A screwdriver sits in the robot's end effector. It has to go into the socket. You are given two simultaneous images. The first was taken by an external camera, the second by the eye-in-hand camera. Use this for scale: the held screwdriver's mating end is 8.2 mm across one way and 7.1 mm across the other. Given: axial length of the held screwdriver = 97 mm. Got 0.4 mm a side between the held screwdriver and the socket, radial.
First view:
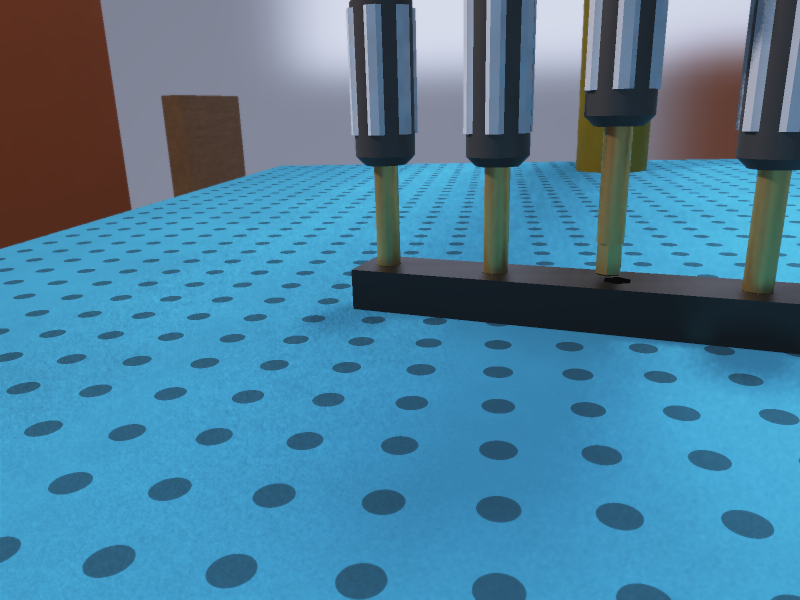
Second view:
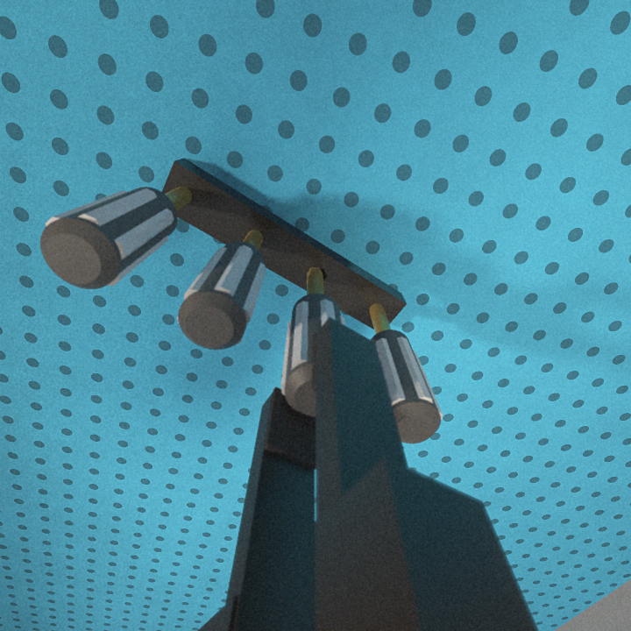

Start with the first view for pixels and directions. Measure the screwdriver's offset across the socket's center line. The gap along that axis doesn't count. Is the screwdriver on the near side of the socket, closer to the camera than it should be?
No
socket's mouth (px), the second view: (318, 275)
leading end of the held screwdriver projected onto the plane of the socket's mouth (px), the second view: (314, 271)
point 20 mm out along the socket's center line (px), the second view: (319, 291)
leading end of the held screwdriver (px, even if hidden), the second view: (314, 273)
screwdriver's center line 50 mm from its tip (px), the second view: (316, 318)
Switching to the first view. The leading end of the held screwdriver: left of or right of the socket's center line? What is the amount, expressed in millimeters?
left, 2.9 mm
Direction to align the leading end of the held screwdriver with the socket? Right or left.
right
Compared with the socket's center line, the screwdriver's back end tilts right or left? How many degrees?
0°
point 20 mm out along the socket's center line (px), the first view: (622, 216)
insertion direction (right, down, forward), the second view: [0.00, -0.49, 0.87]
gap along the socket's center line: 1.7 mm
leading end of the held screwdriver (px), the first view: (607, 273)
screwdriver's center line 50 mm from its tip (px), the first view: (620, 105)
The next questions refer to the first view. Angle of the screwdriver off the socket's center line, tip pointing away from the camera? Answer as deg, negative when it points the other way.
-1
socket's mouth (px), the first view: (617, 280)
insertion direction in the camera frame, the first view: [0.03, 0.95, 0.30]
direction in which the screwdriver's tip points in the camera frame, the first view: [0.02, 0.96, 0.28]
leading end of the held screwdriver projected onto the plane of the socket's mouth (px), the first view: (607, 279)
